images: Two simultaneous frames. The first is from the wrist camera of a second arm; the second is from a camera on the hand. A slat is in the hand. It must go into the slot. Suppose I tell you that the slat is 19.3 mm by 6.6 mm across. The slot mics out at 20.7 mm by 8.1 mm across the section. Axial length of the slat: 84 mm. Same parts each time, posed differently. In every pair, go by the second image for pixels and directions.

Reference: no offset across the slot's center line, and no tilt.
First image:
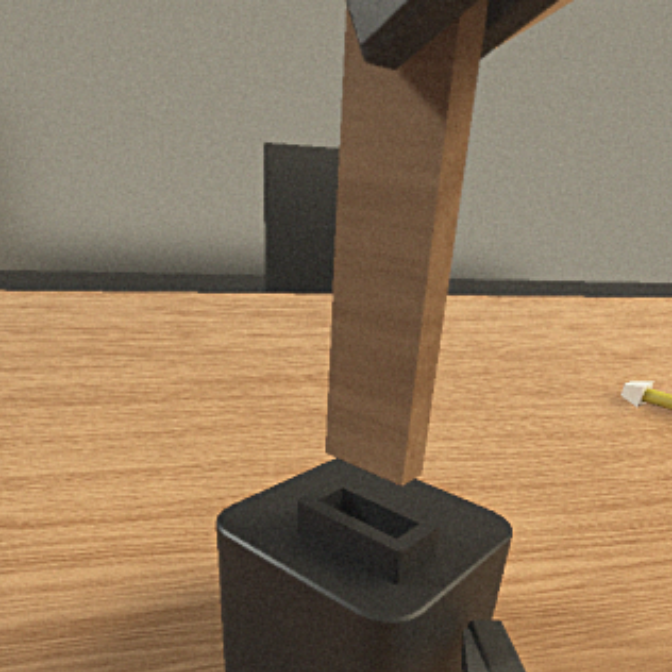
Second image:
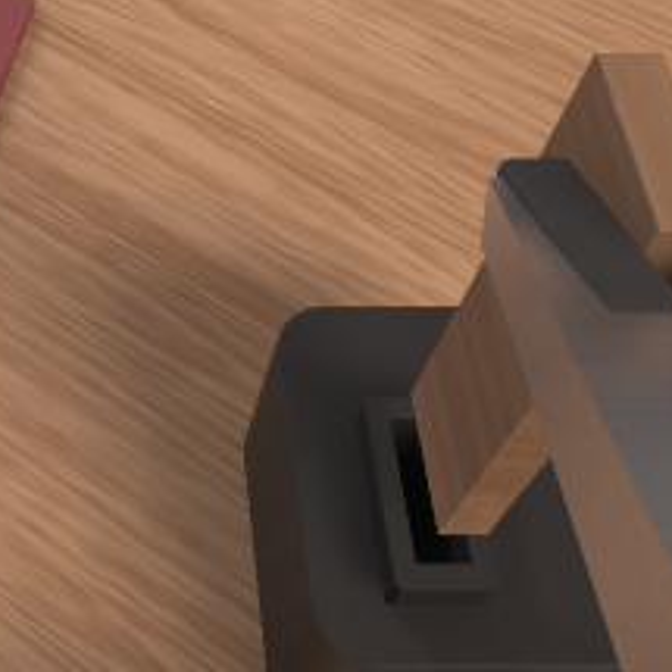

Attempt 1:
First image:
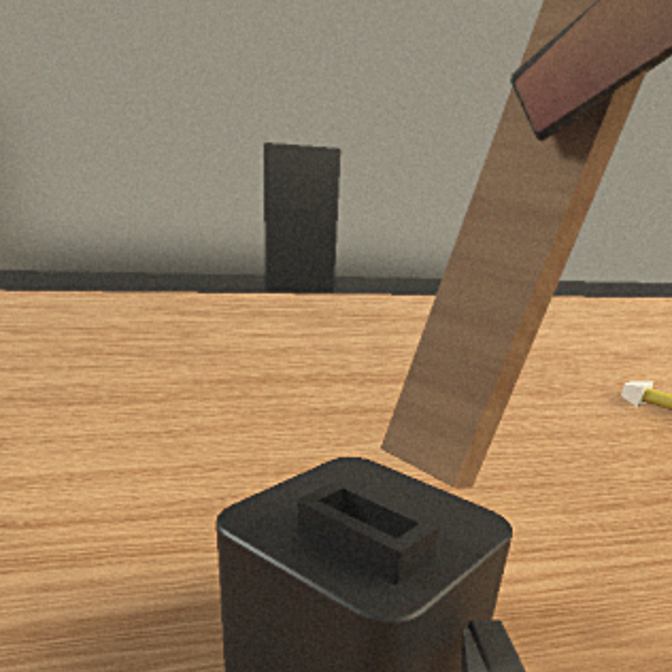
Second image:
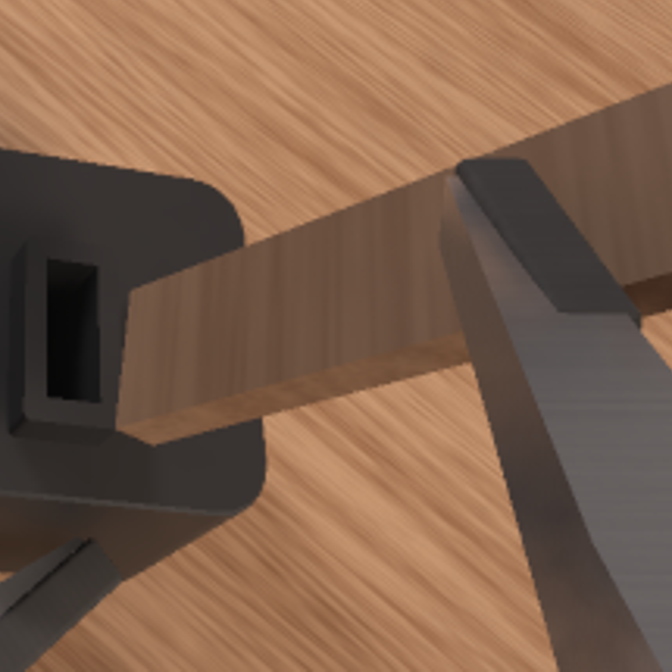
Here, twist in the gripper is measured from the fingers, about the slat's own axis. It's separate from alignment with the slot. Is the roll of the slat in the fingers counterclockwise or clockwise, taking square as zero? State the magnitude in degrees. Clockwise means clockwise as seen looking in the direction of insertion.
clockwise, 11°

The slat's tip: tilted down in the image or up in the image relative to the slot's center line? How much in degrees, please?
up, 4°

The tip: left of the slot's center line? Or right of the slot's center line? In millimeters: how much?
right, 5.6 mm

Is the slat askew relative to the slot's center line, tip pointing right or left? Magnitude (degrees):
left, 20°

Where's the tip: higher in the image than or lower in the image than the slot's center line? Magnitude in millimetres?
lower, 8.7 mm

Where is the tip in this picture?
(140,366)
